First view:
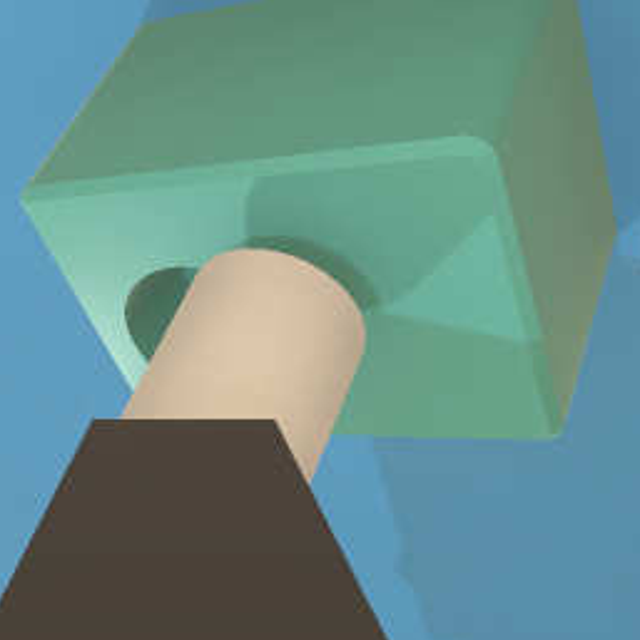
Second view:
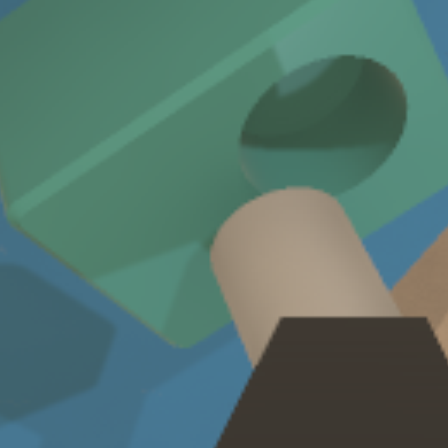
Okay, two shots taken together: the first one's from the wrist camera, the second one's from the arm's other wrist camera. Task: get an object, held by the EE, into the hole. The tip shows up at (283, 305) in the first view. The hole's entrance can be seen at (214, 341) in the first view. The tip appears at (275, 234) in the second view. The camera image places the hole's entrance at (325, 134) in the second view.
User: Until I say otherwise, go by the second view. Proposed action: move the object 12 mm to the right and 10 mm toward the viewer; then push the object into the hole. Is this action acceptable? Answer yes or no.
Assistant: Yes. It's already straight, so go ahead.
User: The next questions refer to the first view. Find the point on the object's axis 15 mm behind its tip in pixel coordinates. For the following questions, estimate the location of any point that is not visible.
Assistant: (236, 406)
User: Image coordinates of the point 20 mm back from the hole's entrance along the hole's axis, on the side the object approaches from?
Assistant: (151, 464)
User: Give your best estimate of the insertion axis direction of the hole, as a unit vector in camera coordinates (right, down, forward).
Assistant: [0.37, -0.76, 0.53]
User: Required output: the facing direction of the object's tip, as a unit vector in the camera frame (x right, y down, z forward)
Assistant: [0.37, -0.78, 0.51]
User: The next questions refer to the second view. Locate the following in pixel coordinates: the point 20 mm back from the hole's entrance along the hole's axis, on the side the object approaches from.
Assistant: (383, 237)
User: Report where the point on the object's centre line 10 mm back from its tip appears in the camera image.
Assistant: (299, 284)
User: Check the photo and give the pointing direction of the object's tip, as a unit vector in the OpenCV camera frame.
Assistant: [-0.37, -0.75, 0.55]
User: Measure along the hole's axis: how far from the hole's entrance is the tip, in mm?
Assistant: 3 mm
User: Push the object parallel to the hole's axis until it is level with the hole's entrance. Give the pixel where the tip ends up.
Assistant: (268, 219)
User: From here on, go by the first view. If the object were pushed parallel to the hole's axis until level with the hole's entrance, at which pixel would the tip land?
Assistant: (291, 287)
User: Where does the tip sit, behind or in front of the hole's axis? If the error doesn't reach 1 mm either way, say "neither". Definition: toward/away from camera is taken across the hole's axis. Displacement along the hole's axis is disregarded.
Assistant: In front
